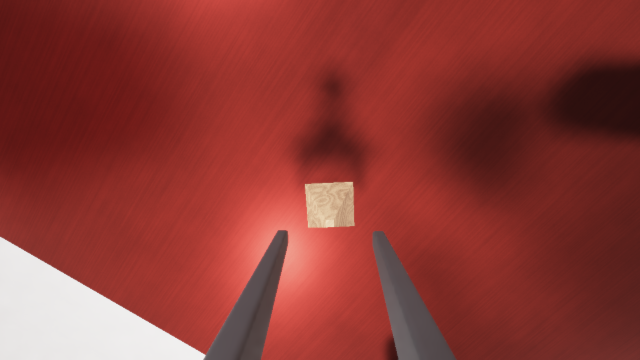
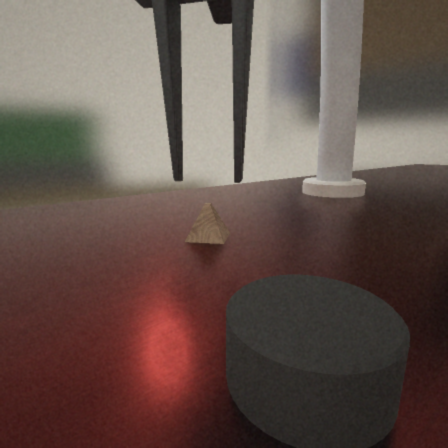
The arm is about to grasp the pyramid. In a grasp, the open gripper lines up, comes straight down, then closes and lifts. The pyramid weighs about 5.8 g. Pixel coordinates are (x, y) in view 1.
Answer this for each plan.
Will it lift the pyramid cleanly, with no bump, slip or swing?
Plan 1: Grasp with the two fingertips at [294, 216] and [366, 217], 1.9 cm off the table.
Yes
